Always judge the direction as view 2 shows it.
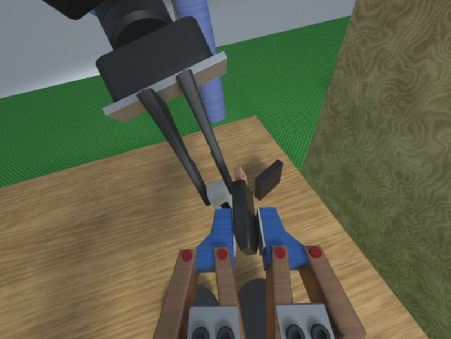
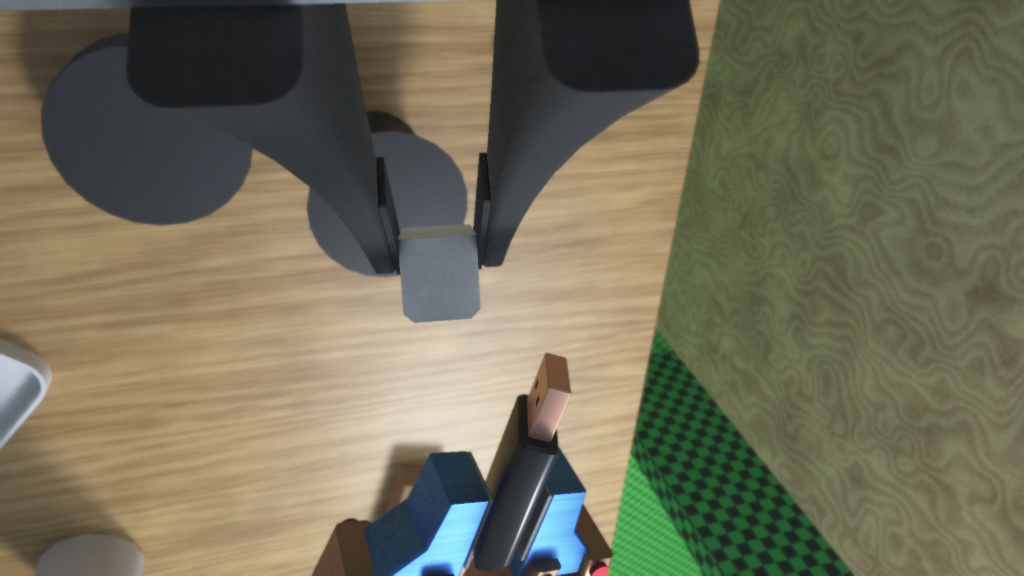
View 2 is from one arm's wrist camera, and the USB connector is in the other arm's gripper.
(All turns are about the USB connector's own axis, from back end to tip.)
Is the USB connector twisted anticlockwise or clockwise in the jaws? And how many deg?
23.4° clockwise

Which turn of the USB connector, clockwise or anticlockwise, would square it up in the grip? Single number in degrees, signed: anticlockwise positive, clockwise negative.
23.4

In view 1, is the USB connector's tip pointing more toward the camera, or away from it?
Away
